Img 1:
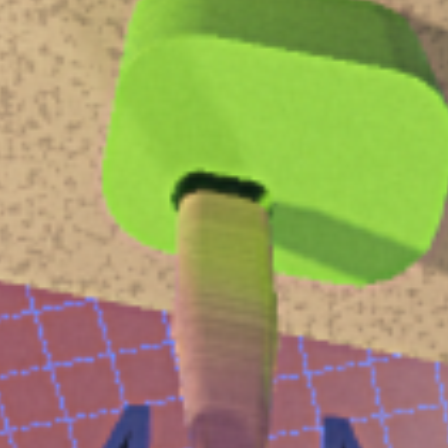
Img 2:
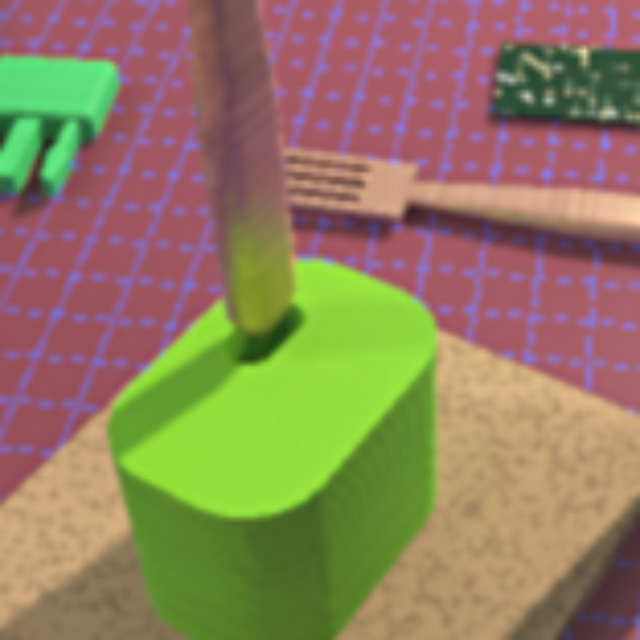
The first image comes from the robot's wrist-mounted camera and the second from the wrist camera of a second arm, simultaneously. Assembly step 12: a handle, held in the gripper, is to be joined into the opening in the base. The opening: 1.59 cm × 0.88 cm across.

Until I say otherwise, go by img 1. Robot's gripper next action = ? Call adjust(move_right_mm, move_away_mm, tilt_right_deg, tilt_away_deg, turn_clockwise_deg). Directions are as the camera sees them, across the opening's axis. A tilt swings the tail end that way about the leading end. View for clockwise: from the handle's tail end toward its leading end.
adjust(-0.1, 0.4, 0, 0, 0)
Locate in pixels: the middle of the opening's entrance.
[222, 201]
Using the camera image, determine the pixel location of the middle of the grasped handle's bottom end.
[223, 206]
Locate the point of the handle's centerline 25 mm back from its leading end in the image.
[225, 280]
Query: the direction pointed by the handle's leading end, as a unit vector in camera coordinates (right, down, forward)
[0.06, -0.35, 0.93]
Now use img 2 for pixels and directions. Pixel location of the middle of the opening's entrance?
[263, 331]
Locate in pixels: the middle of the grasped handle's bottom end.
[264, 319]
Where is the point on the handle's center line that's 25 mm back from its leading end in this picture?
[247, 189]
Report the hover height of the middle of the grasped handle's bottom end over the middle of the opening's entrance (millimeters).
3
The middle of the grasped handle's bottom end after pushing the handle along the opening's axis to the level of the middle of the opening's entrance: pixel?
[266, 332]
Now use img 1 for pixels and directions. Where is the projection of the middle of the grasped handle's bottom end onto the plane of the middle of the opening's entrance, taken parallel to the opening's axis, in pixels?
[223, 199]
